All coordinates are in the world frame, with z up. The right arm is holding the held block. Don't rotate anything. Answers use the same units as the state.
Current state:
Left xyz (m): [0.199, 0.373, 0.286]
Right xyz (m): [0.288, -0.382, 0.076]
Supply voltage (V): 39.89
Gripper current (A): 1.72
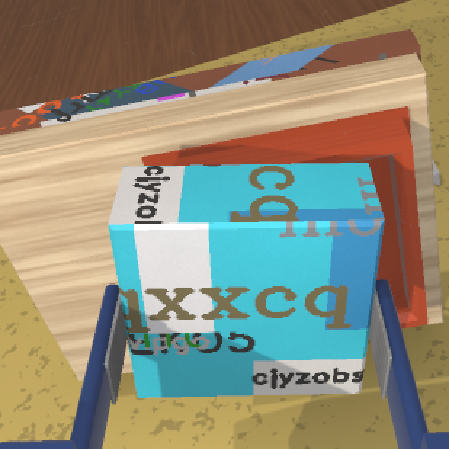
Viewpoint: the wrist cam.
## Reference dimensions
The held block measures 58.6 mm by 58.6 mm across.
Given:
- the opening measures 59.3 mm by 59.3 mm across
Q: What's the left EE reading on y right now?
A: 0.373 m
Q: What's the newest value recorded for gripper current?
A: 1.72 A
